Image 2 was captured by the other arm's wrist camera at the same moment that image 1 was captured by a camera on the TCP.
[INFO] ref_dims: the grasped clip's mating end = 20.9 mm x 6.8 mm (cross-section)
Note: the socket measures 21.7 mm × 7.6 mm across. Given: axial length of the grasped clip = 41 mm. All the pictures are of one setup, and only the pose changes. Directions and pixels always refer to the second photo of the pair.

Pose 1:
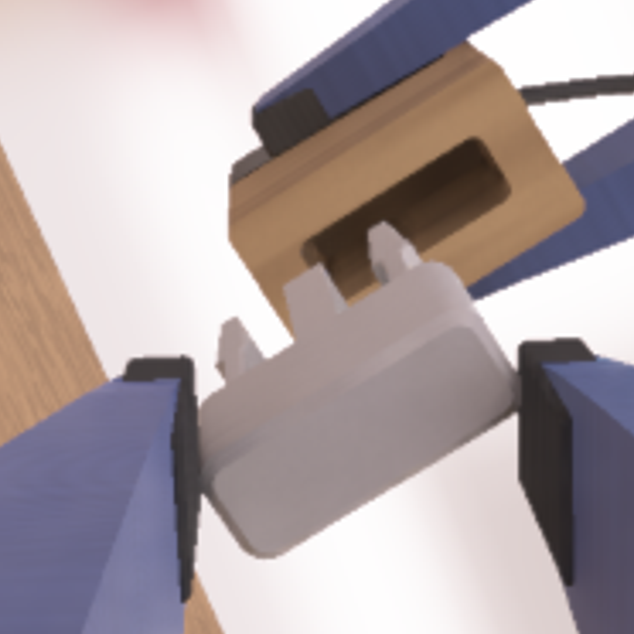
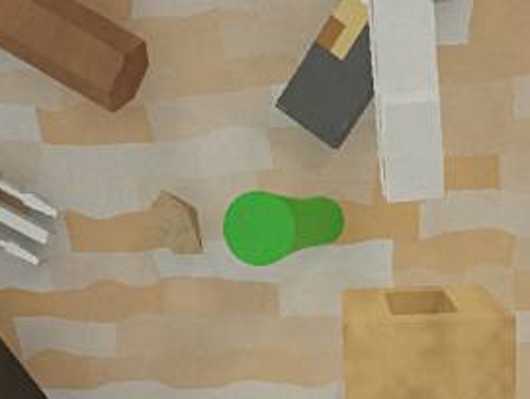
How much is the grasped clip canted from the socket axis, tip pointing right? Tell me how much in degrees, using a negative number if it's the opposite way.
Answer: 3
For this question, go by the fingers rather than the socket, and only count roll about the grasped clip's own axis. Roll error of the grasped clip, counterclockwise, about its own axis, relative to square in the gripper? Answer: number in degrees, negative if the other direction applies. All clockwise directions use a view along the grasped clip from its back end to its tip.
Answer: 30
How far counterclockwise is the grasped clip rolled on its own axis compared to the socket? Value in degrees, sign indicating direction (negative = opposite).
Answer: 0
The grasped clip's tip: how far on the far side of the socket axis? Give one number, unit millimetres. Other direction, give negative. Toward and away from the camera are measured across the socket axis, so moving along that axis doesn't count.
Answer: 10.7
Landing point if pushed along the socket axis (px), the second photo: (413, 291)
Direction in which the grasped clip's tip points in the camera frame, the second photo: [0.09, 0.95, 0.29]

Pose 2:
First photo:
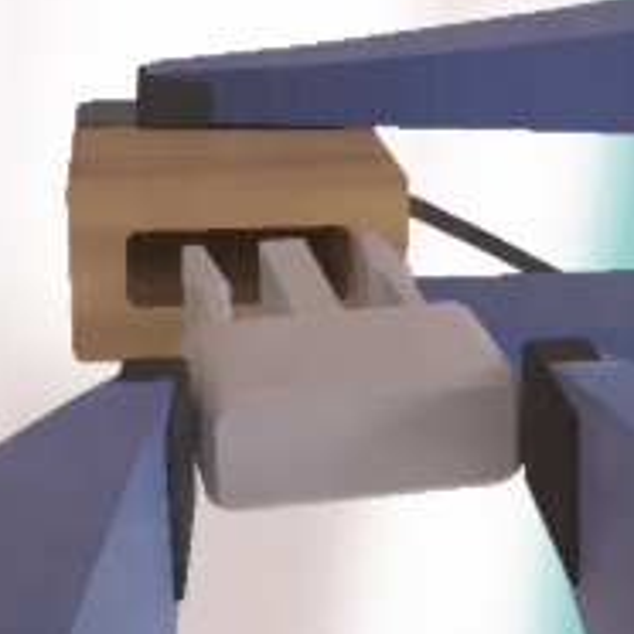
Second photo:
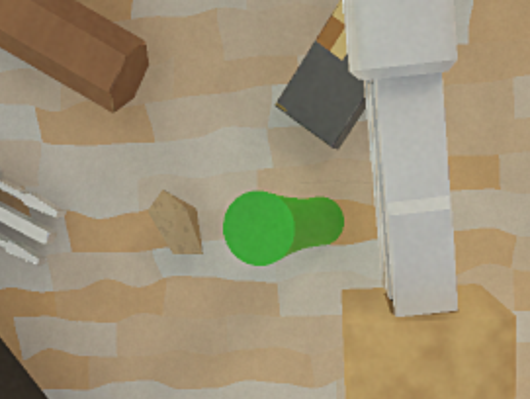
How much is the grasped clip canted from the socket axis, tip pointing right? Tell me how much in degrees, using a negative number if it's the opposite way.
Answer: 3
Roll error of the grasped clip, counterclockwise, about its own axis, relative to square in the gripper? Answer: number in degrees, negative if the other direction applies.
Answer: -1
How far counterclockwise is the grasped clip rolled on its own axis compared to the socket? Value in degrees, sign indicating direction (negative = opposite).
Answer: 2
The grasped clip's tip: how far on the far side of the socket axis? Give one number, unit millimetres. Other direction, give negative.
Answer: -4.0
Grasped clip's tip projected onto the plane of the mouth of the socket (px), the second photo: (418, 306)
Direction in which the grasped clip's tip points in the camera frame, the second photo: [0.10, 0.93, 0.35]

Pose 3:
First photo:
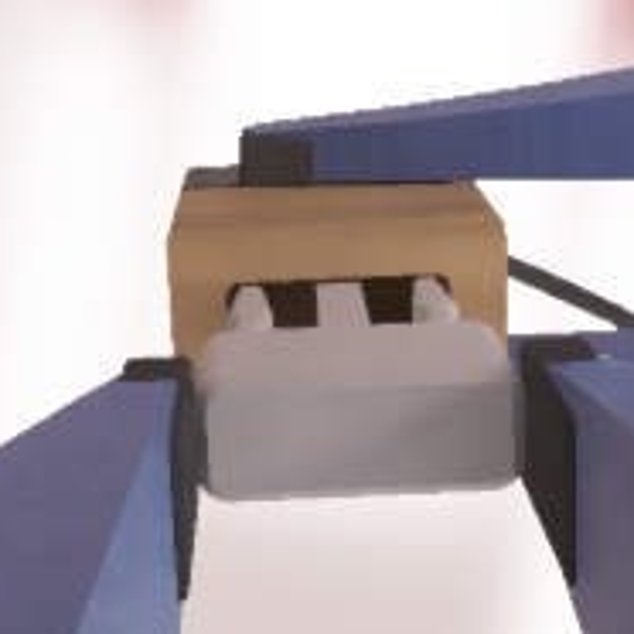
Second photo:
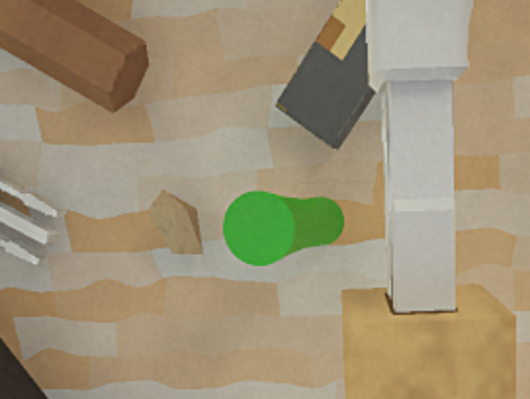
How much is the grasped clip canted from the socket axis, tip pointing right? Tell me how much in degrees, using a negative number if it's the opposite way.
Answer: 0
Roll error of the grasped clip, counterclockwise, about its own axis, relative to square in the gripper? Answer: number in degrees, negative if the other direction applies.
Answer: 0
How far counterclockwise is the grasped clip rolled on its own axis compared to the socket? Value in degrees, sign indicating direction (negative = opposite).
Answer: 0
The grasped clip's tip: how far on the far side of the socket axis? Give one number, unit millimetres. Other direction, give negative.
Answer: 0.0
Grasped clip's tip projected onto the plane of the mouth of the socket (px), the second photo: (419, 301)
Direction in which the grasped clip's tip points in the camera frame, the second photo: [0.04, 0.96, 0.28]
